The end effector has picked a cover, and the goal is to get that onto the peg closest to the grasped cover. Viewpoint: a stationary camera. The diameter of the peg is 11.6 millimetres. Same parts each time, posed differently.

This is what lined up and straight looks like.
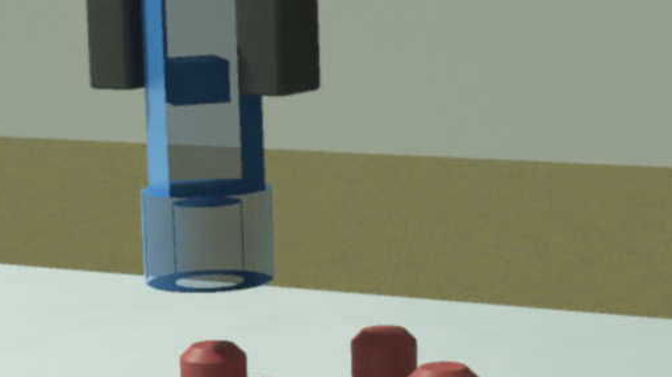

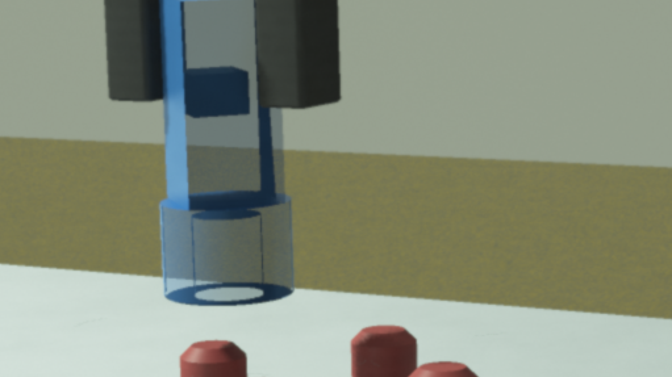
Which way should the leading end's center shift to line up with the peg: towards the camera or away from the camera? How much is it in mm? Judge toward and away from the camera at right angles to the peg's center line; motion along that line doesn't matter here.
3 mm away
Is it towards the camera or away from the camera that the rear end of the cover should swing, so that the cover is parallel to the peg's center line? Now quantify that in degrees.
0°
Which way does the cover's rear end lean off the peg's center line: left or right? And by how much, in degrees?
0°
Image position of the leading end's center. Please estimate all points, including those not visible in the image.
[229, 293]
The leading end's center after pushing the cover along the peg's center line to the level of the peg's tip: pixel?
[231, 347]
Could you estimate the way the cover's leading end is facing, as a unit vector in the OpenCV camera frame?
[0.04, 0.98, 0.20]
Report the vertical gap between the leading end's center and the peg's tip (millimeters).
9

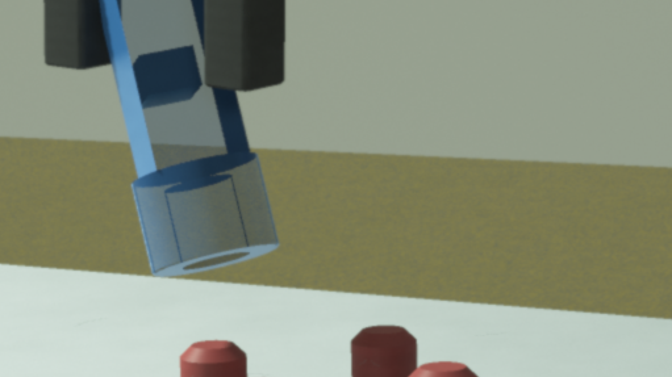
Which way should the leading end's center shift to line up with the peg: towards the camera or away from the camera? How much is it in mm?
1 mm away
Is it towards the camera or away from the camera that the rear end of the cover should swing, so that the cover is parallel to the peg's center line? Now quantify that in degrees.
17° towards
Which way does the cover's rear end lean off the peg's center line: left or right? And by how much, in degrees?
11° left
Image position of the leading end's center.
[216, 260]
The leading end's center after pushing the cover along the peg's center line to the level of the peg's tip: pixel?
[219, 345]
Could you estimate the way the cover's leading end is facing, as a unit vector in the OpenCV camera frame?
[0.23, 0.97, -0.09]
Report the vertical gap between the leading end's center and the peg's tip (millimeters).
15

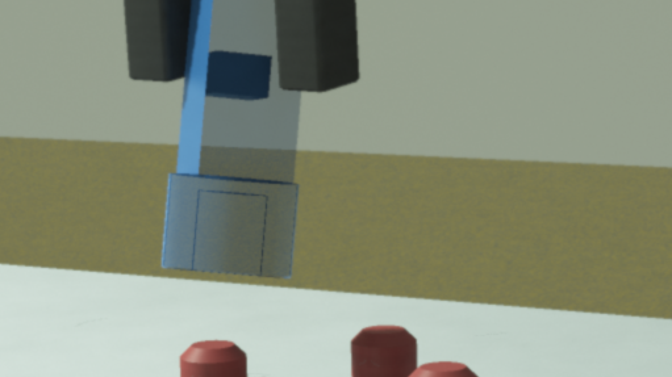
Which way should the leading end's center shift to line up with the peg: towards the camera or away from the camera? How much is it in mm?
2 mm away
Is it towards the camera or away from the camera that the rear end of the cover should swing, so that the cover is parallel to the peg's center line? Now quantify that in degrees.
10° towards
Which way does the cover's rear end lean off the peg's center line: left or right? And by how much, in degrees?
7° right
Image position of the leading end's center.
[226, 273]
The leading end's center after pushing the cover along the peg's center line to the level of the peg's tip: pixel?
[229, 345]
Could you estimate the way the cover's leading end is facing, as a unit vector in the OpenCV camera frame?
[-0.08, 1.00, 0.03]
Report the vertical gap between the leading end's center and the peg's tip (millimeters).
13
